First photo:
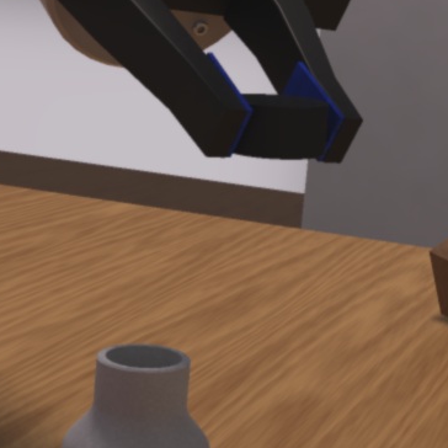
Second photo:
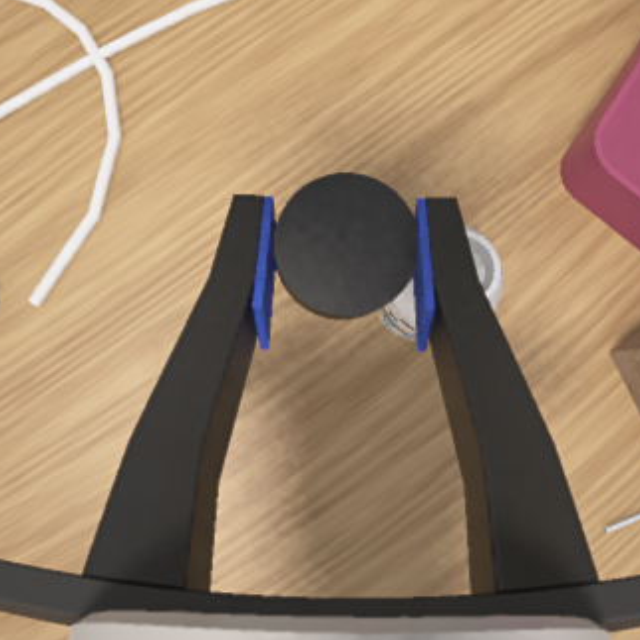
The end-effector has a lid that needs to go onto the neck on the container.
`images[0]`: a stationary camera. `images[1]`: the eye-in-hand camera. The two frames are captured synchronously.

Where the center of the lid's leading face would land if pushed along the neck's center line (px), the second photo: (334, 280)
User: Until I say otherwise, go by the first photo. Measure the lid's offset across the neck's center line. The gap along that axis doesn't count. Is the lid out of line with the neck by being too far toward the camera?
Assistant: No
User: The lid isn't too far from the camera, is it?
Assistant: Yes, it is.
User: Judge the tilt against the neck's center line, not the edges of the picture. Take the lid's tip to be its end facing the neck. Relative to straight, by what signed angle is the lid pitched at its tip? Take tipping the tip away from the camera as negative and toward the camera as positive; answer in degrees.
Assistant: -2°
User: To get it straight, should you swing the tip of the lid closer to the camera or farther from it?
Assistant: closer
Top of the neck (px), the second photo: (461, 269)
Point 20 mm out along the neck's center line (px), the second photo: (479, 258)
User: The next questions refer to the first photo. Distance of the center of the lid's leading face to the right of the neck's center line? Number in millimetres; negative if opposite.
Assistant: 26.5
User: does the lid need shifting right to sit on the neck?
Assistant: no
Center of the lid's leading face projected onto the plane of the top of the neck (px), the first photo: (256, 340)
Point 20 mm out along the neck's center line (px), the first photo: (150, 273)
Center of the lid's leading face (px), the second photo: (341, 253)
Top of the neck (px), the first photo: (144, 356)
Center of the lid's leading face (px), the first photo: (273, 151)
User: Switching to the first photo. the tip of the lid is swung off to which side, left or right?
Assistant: right
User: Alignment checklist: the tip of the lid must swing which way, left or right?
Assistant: left
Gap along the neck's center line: 48.4 mm
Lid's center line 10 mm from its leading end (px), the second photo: (346, 245)
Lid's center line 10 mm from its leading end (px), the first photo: (275, 111)
